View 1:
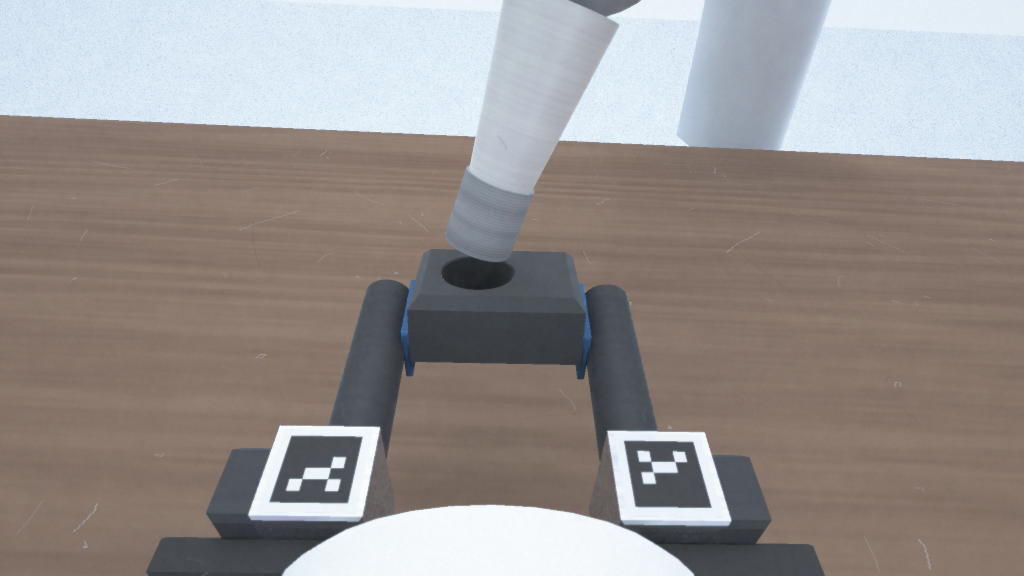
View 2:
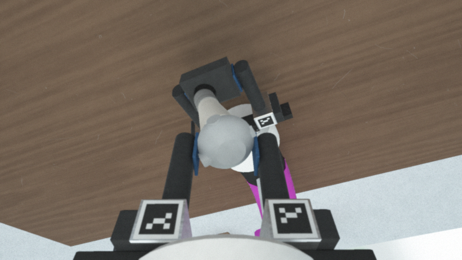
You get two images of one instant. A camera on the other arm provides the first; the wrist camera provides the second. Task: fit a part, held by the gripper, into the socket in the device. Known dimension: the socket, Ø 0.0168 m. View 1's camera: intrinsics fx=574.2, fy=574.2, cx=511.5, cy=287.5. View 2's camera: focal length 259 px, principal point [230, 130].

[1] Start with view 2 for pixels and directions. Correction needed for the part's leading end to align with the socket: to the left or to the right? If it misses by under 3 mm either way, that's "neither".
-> neither
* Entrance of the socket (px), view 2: [205, 93]
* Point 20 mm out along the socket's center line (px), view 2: [203, 109]
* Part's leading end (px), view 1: [477, 246]
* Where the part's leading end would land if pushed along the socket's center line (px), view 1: [477, 271]
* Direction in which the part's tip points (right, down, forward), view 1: [-0.34, 0.86, 0.39]
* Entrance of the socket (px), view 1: [477, 271]
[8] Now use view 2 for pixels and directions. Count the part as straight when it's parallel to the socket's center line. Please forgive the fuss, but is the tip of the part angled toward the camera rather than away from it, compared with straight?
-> No
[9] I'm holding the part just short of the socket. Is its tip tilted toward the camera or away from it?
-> Away from the camera.
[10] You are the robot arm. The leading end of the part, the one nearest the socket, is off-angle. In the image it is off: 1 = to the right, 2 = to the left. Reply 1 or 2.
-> 2
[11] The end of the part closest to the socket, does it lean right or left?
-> It leans left.
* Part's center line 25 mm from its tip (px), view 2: [211, 112]
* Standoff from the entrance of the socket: 0.0065 m
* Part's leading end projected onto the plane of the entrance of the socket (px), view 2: [204, 93]
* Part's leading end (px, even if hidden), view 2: [204, 98]
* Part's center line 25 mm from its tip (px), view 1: [514, 140]
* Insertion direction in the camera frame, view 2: [-0.01, -0.65, 0.76]
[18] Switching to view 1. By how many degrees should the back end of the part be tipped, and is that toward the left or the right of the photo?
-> 18°, toward the left.
